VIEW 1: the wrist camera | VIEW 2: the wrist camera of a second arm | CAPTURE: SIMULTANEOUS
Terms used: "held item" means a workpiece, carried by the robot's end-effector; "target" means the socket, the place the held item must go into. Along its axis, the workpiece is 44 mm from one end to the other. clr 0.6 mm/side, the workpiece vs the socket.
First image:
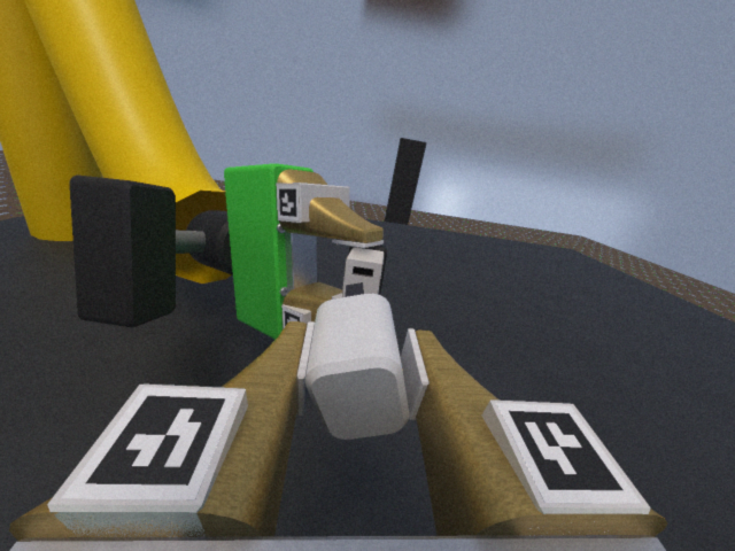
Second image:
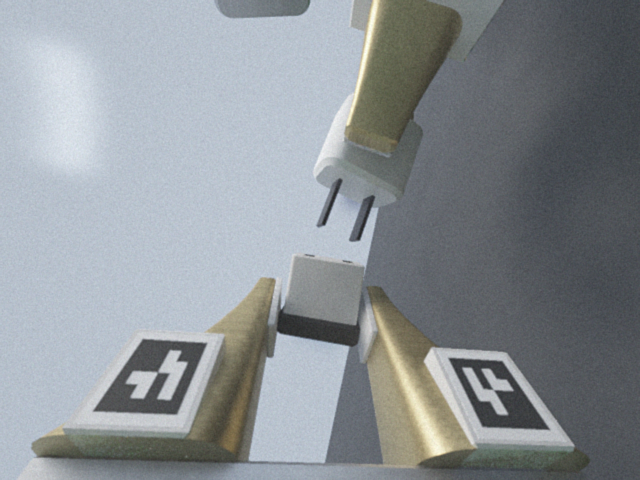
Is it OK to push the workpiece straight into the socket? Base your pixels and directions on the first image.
No. Swing the workpiece's tail end 11 deg left and 10 deg towards the camera, pivoting on its tip. Twist it 17 deg clockwise, as seen from its tail end. Shift the workpiece 1.6 mm towards the camera. Then guide it straight in.

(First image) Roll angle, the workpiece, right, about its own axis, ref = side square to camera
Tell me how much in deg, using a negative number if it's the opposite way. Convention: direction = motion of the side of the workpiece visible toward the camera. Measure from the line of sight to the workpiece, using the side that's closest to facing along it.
-9

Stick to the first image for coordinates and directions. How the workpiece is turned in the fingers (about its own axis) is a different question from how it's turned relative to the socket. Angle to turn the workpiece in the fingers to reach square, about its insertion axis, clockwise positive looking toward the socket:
+17°

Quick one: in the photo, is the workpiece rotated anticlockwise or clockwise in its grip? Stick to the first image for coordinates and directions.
It's rotated anticlockwise in its grip.

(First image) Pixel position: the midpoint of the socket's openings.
(360,286)

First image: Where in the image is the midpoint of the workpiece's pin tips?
(357,298)

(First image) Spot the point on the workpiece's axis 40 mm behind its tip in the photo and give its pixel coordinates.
(360,394)

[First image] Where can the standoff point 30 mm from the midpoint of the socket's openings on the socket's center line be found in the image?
(350,323)

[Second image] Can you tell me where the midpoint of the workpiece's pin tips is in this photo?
(337,234)

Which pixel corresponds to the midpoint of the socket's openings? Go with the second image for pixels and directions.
(328,258)

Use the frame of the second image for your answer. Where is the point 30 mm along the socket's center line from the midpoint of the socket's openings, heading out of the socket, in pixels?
(342,169)

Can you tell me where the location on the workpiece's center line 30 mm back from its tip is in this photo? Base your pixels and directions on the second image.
(366,156)

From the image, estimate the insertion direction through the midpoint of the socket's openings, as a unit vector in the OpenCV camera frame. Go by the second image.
[-0.16, 0.99, -0.03]

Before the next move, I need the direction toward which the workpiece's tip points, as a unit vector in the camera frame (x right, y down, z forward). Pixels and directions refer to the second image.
[-0.35, 0.92, -0.17]

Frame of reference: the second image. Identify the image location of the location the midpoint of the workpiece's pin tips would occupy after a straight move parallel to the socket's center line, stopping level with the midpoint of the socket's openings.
(333,259)

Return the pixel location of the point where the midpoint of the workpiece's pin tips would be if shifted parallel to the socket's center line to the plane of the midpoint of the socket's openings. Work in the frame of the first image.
(360,290)
